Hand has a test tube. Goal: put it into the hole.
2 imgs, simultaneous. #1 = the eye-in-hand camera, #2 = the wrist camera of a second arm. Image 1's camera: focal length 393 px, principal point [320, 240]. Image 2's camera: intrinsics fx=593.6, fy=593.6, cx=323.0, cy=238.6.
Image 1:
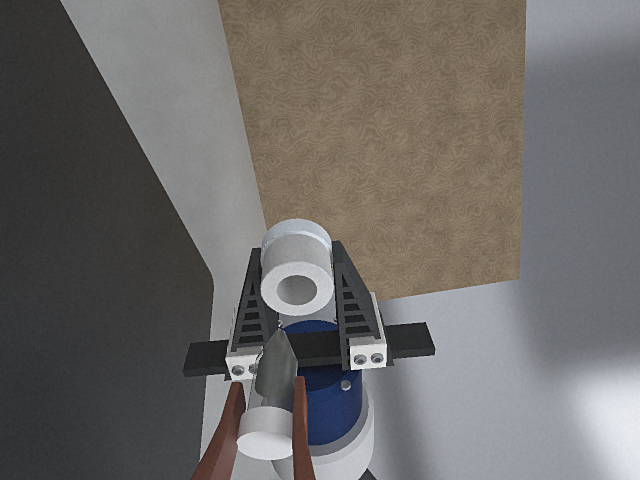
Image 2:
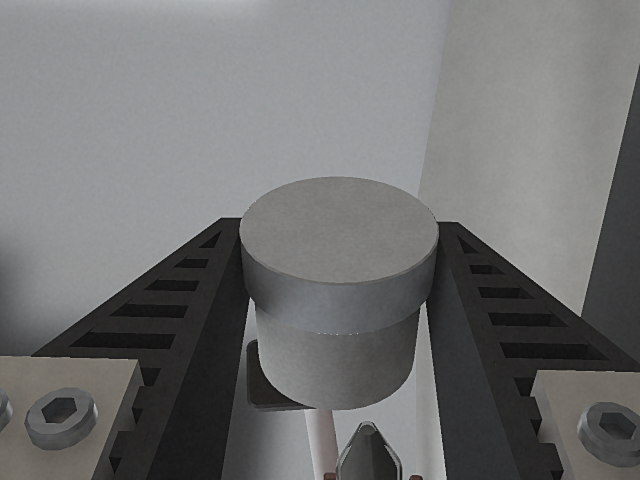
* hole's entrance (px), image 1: [297, 290]
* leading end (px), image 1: [280, 332]
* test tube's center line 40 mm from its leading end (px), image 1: [266, 443]
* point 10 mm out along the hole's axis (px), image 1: [297, 308]
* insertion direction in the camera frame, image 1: [-0.05, -0.58, 0.82]
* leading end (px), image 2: [367, 427]
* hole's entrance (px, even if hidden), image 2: [336, 350]
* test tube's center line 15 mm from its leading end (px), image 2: [369, 475]
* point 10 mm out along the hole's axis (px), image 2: [335, 386]
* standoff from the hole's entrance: 18.3 mm
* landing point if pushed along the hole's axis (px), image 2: [371, 364]
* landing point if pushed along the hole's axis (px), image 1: [281, 298]
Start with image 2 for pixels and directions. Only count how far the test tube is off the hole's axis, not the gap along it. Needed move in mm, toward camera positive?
-3.1 mm
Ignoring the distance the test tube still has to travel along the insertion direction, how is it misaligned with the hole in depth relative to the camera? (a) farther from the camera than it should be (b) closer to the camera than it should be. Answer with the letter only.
b
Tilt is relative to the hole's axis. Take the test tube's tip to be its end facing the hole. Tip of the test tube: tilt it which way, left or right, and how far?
4.0° to the right
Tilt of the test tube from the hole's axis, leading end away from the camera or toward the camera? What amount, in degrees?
away, 1.9°
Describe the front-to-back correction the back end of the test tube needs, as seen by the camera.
Leaning away from the camera
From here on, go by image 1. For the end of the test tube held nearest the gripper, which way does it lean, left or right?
left
